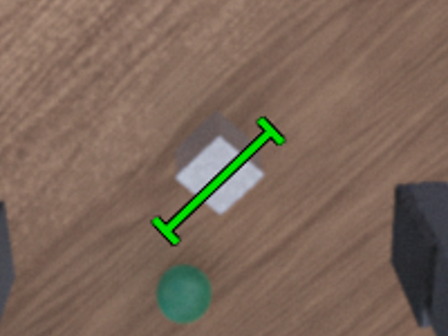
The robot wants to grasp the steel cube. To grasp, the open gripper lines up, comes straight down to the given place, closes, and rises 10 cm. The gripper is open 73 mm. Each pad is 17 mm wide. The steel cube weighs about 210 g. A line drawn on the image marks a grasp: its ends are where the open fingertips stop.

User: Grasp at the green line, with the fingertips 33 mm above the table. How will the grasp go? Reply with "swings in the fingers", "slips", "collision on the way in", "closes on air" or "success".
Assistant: closes on air
